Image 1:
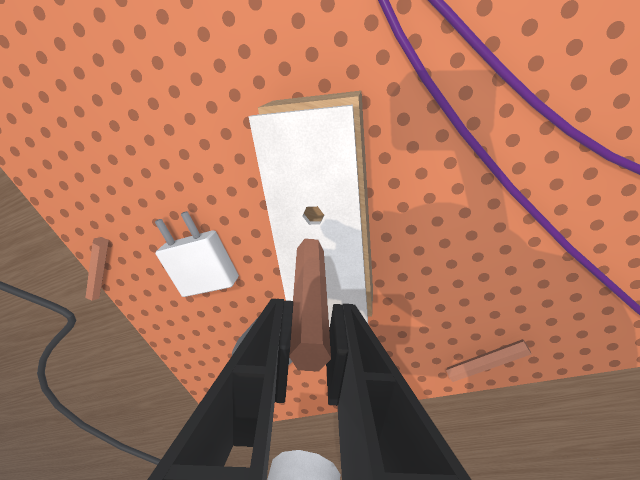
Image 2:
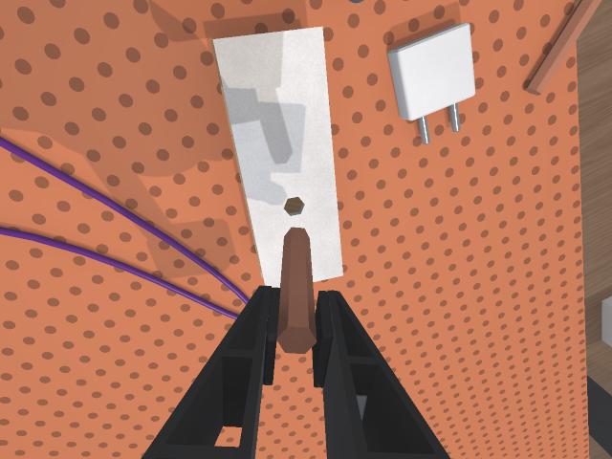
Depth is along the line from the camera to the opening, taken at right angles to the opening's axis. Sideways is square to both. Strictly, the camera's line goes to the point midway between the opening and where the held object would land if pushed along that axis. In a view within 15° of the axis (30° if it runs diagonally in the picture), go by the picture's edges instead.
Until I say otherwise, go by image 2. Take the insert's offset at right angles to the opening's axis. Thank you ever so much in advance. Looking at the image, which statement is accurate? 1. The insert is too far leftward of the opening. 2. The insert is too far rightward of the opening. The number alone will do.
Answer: 1

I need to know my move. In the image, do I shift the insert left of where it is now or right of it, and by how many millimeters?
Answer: Right of it, 4.3 mm

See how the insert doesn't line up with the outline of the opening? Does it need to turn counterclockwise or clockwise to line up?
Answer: counterclockwise

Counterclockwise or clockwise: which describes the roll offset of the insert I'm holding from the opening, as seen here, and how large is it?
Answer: Clockwise, 13°.

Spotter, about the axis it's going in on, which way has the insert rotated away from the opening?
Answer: Clockwise

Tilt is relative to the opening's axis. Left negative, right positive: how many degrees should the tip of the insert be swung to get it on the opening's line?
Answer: -10°
